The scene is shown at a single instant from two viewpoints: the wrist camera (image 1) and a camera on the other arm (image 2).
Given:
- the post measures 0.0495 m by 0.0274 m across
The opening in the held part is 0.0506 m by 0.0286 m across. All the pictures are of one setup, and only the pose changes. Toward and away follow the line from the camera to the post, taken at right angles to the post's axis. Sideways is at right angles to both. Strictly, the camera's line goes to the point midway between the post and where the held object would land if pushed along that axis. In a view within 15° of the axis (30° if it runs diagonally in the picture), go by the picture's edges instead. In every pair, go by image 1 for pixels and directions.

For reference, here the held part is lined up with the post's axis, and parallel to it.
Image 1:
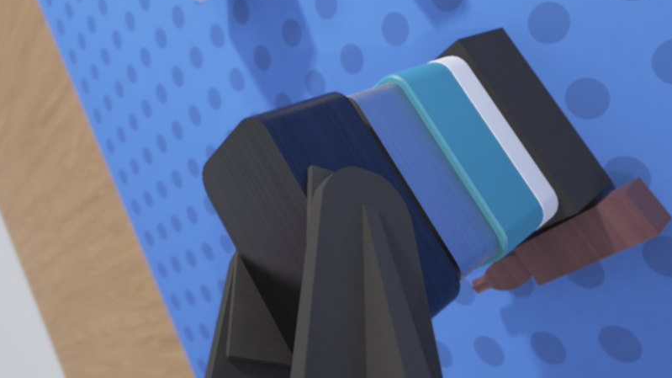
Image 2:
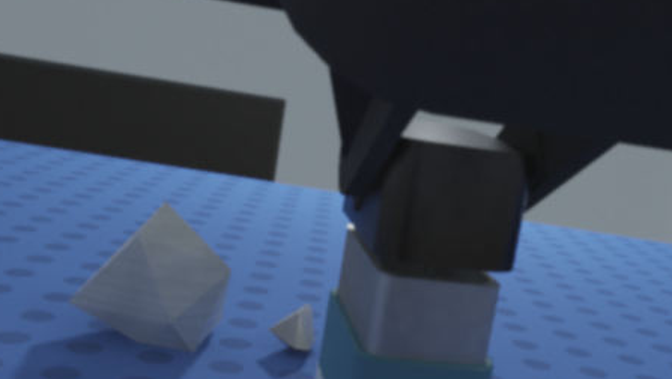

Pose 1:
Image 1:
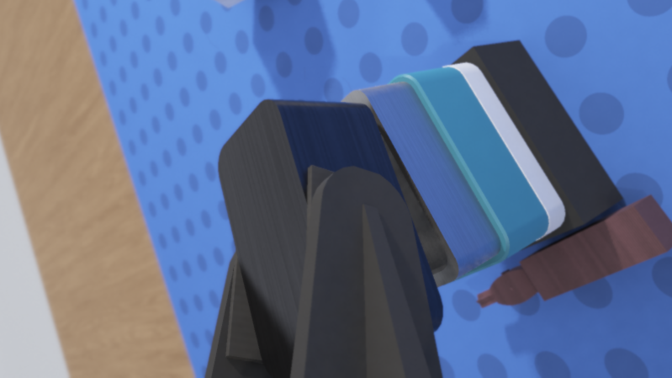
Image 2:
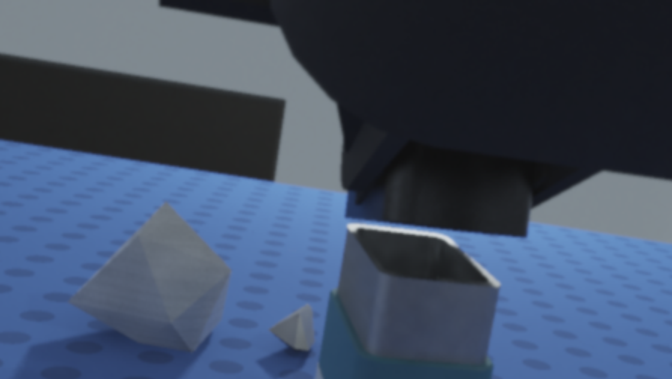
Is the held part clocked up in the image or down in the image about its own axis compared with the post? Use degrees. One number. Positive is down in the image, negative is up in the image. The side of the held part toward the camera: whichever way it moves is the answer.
0

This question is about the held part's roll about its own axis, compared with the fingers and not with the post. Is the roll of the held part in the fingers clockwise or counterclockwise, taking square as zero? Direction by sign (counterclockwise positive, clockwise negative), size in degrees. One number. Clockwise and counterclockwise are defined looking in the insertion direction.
0

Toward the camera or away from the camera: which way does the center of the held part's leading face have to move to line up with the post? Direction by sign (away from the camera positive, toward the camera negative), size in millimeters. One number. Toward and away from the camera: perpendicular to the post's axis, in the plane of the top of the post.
0.6
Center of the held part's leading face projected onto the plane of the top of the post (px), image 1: (383, 217)
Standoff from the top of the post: 7.2 mm
